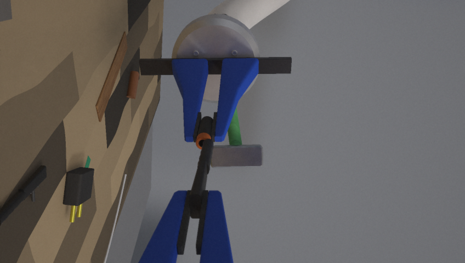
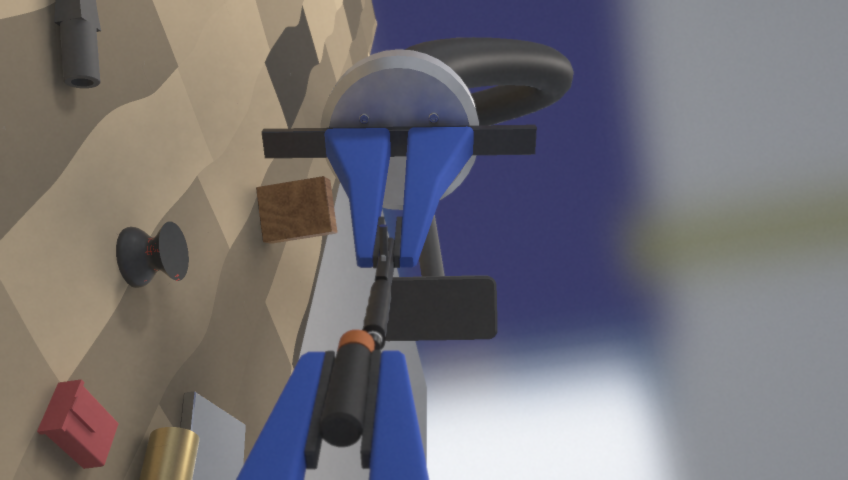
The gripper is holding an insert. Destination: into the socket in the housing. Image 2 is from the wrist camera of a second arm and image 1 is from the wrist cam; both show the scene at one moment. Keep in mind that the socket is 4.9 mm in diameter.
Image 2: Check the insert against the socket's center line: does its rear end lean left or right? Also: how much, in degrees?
right, 1°
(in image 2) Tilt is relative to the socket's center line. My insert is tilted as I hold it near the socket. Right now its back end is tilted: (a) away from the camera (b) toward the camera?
a
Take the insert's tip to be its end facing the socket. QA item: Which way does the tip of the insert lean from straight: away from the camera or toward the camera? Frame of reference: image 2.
The tip leans 4° toward the camera.
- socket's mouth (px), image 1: (203, 143)
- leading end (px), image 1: (208, 142)
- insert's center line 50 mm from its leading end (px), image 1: (200, 183)
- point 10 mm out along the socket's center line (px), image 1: (201, 151)
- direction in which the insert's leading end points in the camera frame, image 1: [0.02, -0.34, 0.94]
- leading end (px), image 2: (371, 347)
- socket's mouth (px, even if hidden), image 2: (356, 344)
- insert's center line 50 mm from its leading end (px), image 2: (384, 273)
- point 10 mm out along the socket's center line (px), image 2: (360, 323)
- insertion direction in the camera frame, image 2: [0.00, 0.38, -0.92]
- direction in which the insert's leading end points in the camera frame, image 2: [-0.01, 0.31, -0.95]
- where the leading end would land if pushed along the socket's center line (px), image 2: (371, 347)
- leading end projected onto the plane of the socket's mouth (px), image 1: (208, 141)
